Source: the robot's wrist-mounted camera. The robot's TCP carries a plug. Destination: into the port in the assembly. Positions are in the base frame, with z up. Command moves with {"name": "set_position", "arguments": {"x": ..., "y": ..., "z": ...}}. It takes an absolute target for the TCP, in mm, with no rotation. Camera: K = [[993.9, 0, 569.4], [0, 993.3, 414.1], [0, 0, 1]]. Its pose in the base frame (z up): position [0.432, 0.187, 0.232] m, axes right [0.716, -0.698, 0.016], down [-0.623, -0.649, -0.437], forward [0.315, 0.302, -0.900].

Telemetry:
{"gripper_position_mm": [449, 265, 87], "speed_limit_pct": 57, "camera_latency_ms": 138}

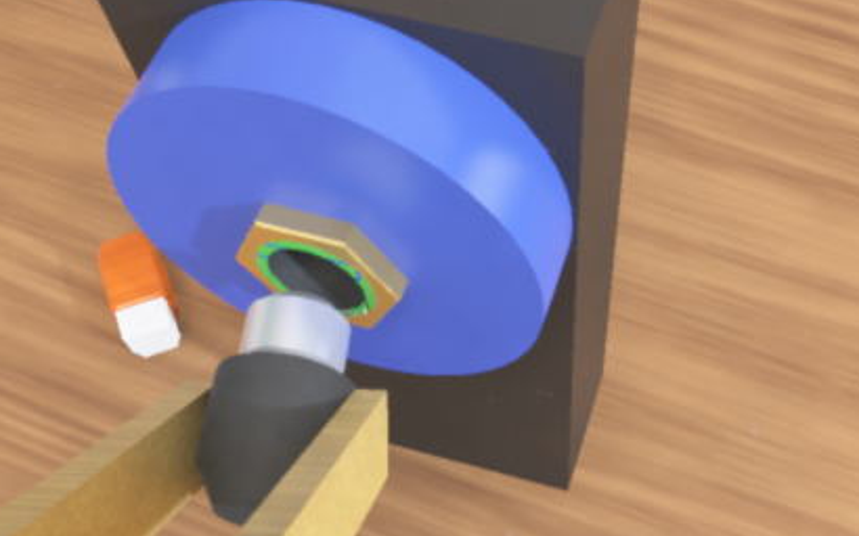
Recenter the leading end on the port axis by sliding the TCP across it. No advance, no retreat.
{"name": "set_position", "arguments": {"x": 449, "y": 265, "z": 87}}
